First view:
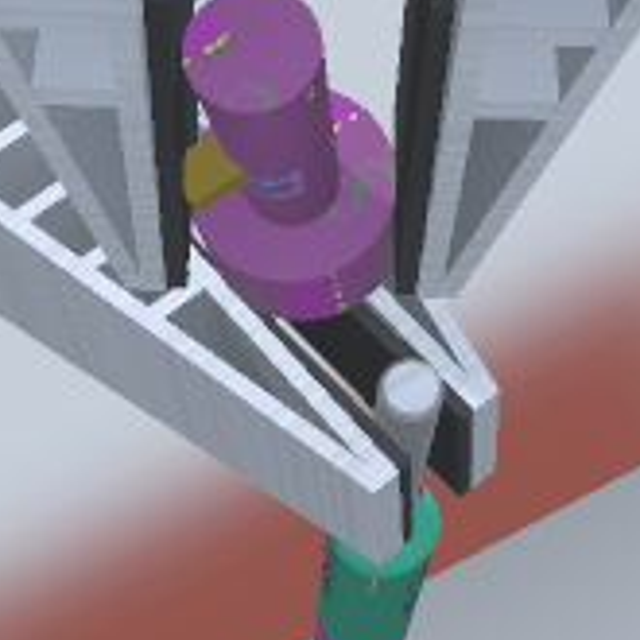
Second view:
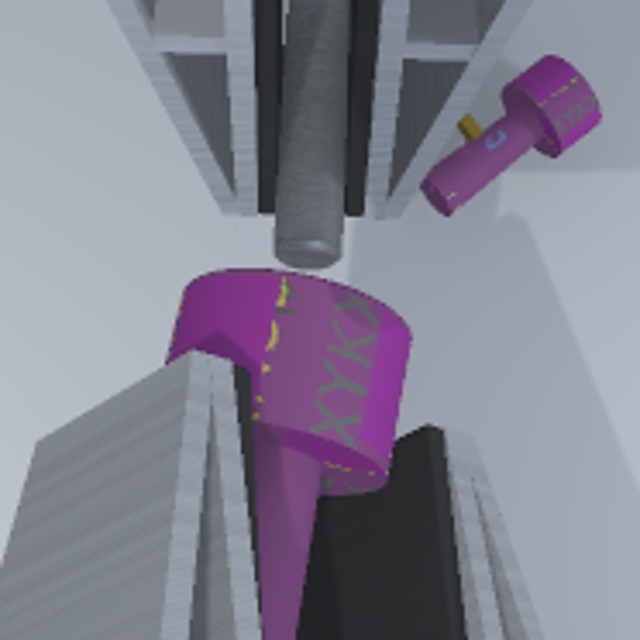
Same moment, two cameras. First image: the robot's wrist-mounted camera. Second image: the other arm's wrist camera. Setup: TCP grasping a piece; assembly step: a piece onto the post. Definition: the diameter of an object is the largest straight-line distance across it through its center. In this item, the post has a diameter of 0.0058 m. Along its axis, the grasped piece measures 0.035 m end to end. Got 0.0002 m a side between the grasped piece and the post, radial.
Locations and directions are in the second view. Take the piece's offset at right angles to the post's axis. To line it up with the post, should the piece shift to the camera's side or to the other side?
the other side
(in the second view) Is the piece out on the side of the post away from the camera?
No
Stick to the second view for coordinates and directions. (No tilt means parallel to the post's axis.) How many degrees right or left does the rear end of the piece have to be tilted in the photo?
9° right.
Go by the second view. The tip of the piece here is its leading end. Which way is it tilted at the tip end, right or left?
right
